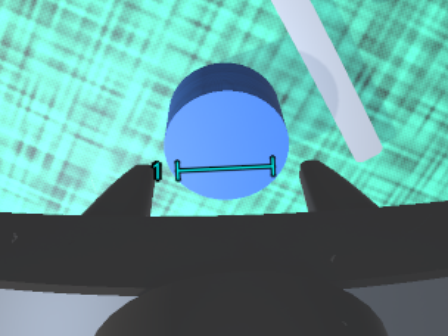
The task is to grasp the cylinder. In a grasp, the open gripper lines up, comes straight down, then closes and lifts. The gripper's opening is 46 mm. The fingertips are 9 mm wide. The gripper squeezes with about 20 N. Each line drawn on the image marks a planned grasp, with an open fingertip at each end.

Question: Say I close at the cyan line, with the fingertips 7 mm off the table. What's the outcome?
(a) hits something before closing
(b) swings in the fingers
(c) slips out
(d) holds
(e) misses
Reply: c
